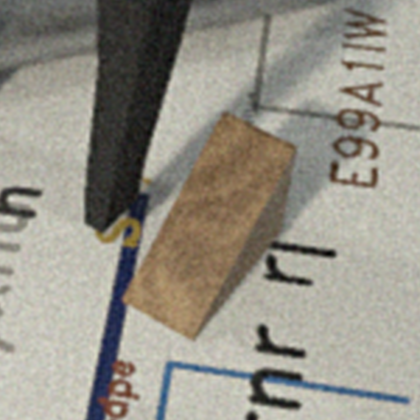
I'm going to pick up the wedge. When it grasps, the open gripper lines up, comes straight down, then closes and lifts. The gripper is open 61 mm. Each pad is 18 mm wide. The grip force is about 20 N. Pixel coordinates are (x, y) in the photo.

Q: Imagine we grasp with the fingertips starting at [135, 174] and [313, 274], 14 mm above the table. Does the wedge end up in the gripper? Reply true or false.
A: true
